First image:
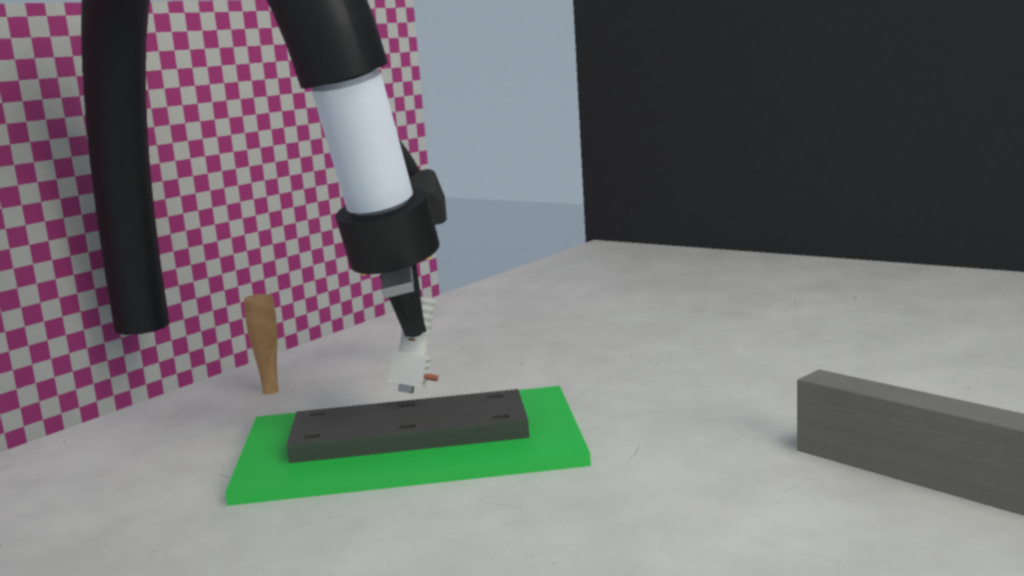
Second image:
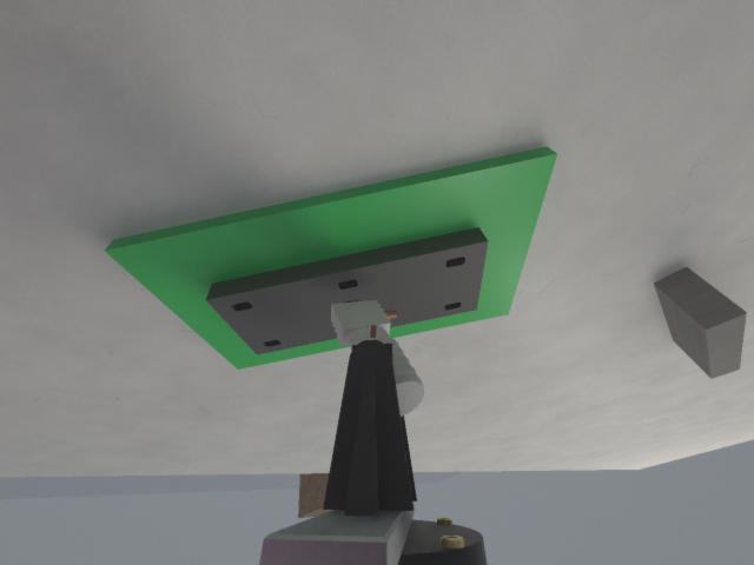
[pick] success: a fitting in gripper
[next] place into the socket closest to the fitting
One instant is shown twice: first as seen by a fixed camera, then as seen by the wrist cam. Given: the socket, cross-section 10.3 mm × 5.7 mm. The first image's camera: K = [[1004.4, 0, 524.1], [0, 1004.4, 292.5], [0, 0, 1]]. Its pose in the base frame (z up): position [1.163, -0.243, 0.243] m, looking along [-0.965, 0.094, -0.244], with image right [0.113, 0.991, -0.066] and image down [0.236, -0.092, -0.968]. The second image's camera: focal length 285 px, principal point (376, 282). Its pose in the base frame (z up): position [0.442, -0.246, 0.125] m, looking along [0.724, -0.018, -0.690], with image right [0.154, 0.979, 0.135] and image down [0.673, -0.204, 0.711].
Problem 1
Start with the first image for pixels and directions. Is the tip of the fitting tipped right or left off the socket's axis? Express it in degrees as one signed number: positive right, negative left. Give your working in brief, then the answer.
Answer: Tip at (405, 392)
50 mm back along its center line: (418, 314)
If it were straight, that would be at (398, 316)
The difference has a component of 20.8 px right
At about 1.6 px/mm, that's 20.8 / 1.6 = 13.0 mm
Its tail end leans asin(13.0 / 50) = 15° that way, so its tip points left
So: -15
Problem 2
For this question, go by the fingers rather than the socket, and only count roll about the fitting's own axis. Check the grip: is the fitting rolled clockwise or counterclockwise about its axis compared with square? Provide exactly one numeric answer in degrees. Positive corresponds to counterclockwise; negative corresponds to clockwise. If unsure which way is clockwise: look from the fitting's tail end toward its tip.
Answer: -24
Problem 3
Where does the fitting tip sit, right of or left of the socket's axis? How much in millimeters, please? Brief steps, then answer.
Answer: Tip at (405, 392), socket at (406, 405)
Gap along the axis ≈ 10.4 mm
Pushed straight in, it lands at (407, 407)
Its miss has a component of 0.1 px right
Scale that way ≈ 1.57 px/mm
Offset = 0.1 / 1.57 = 0.1 mm
So: Right, 0.1 mm
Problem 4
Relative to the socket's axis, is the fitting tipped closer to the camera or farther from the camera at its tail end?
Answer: Farther
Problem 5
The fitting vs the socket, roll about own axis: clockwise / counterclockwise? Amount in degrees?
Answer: Clockwise, 19°
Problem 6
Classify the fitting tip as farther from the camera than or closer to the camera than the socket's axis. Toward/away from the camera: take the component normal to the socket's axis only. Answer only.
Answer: Closer
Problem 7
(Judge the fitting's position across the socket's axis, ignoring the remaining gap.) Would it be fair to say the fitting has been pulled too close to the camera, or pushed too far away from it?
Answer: pulled
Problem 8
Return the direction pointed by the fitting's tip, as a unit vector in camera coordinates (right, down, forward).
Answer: [-0.16, 0.99, -0.03]
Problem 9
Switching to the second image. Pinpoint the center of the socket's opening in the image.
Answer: (348, 284)
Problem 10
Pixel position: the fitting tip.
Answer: (351, 304)
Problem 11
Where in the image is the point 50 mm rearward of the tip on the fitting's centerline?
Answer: (387, 375)
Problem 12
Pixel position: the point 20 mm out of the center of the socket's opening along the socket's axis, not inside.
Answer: (350, 314)
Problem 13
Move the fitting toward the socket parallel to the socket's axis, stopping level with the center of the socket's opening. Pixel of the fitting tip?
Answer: (350, 290)
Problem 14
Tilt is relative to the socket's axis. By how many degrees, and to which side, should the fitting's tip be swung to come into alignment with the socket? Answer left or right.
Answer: 12 degrees, right
